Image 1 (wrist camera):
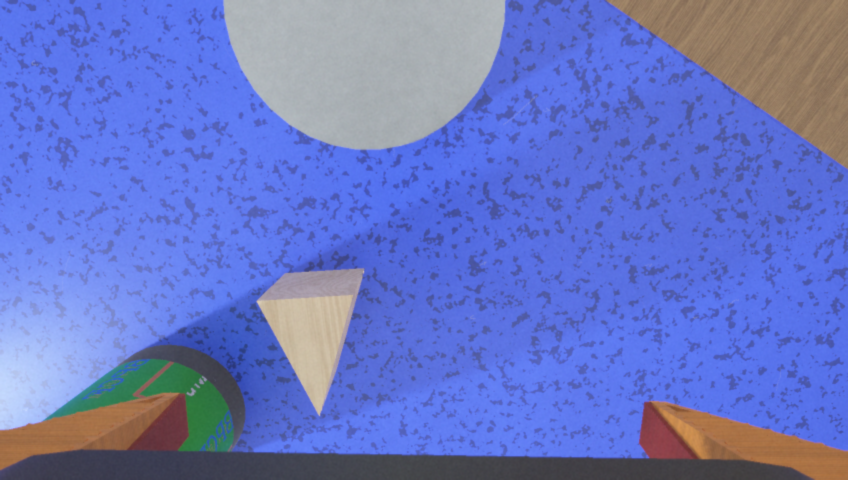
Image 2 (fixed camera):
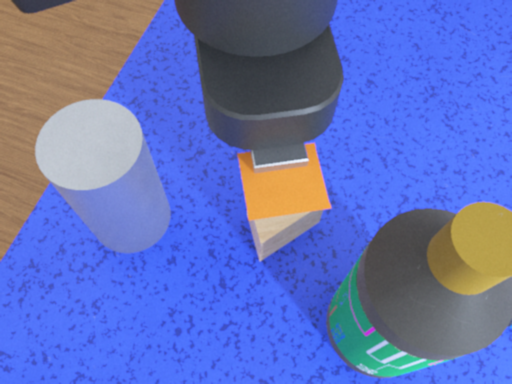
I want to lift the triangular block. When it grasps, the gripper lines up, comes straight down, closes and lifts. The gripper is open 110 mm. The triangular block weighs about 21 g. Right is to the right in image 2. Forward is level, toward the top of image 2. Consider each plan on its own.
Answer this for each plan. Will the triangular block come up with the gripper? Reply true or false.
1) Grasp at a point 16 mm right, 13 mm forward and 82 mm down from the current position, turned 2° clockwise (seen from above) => false
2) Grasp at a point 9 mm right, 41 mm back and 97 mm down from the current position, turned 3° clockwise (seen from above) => true
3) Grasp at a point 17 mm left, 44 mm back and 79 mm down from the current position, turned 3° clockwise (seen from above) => false
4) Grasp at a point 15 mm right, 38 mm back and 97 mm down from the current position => true
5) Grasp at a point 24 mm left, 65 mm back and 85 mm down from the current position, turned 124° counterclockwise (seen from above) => false
